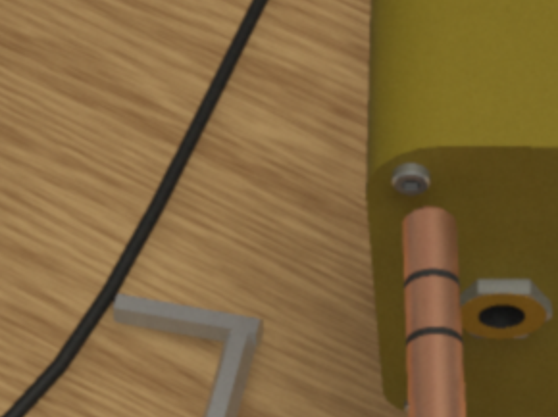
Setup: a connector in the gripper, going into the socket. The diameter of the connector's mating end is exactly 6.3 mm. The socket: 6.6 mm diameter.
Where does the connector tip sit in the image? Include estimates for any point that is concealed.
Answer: (429, 217)
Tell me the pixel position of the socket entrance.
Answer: (501, 316)
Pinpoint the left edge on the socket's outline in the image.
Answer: (477, 316)
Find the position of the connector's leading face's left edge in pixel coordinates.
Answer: (410, 218)
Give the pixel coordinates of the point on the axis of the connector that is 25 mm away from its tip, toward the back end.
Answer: (437, 407)
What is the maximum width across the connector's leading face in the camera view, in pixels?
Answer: 37 px
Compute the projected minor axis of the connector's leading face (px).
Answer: 22 px
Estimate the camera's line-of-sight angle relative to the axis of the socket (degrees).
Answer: 60 degrees
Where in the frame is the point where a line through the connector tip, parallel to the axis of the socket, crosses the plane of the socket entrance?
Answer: (429, 206)
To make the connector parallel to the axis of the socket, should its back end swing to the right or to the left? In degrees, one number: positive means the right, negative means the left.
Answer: -2
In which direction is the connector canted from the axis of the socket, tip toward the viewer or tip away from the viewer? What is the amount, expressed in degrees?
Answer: 0 degrees
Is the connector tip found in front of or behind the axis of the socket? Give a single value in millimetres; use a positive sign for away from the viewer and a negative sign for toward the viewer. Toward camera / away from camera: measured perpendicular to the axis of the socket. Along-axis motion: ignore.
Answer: -26
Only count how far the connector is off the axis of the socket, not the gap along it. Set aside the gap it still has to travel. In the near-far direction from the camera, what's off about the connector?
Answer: It's too near the camera.
